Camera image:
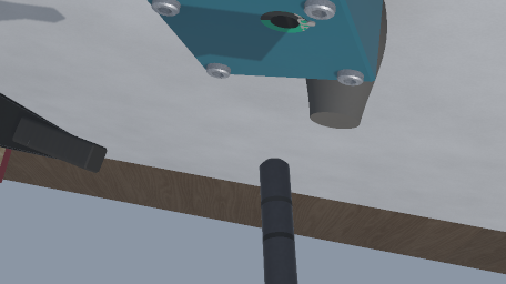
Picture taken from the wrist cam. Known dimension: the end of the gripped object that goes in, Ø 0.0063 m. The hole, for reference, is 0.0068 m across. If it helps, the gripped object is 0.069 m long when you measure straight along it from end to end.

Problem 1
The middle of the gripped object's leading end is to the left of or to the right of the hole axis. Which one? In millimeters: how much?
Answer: Right, 2.3 mm

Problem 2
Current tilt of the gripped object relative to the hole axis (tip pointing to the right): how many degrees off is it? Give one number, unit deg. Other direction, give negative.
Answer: -10

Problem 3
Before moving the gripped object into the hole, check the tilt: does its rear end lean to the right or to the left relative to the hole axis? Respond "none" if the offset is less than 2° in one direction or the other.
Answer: Right

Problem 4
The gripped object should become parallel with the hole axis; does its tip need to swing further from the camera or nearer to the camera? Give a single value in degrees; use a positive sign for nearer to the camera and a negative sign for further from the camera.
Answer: 14

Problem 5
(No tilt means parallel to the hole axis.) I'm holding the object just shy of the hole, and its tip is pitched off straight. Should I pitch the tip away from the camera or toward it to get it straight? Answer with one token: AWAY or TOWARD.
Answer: TOWARD

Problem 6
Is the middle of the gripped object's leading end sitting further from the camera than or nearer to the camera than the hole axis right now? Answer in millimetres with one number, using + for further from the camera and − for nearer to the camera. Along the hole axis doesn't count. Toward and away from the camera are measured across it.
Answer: 2.4

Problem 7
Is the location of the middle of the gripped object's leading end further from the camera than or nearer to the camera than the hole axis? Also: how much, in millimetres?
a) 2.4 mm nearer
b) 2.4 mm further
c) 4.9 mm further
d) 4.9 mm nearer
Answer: b
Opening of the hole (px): (284, 22)
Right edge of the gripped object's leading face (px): (284, 162)
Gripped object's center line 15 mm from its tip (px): (278, 231)
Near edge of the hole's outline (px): (285, 15)
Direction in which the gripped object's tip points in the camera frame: [0.00, -0.76, 0.65]

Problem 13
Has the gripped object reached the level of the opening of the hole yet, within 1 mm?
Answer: No
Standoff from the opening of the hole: 31.8 mm
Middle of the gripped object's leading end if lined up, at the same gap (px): (263, 158)
